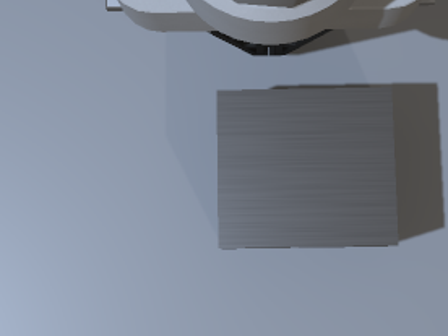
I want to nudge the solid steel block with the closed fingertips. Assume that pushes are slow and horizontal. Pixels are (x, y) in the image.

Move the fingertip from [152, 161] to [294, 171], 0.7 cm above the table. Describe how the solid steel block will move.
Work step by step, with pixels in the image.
In the image, it goes mostly right.
The center of mass is at [303, 171]. Projected to the push's height, it's at [302, 175].
The push's line passes through the center of mass.
Pushing right, through the center of mass, slides it with almost no turn.
Answer: It slides along with almost no turn.
